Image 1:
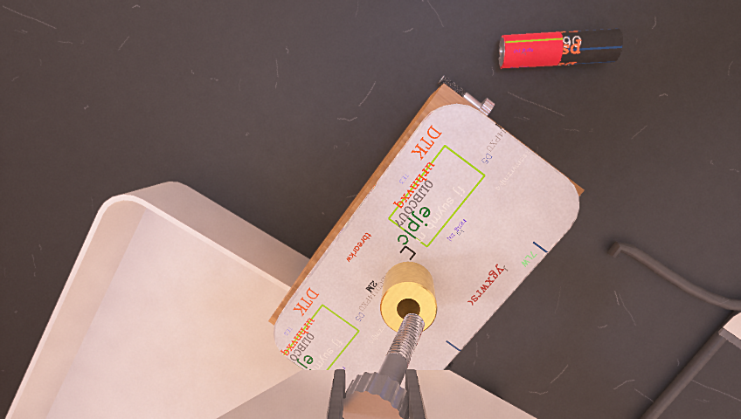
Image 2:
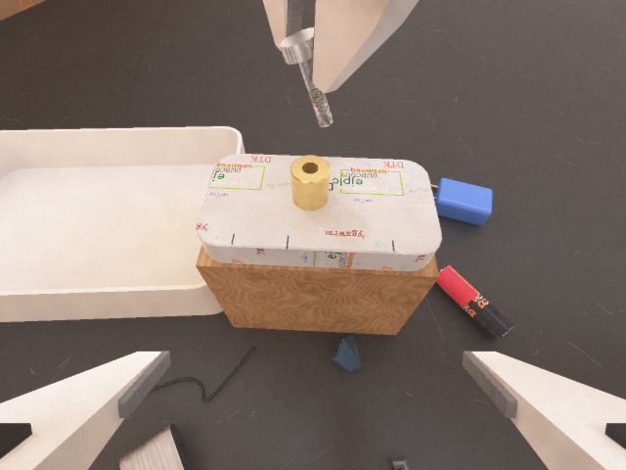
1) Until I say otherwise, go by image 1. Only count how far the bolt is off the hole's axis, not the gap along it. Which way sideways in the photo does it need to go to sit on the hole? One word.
left

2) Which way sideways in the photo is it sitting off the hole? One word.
right

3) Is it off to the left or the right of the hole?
right

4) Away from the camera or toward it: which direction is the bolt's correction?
Away from the camera.

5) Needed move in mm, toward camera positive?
-6 mm

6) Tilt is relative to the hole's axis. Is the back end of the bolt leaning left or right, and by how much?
Left, 16°

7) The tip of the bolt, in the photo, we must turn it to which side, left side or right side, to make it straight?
left

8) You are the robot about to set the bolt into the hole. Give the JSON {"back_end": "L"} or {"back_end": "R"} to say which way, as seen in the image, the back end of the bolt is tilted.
{"back_end": "L"}

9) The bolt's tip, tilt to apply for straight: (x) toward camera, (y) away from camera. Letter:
y
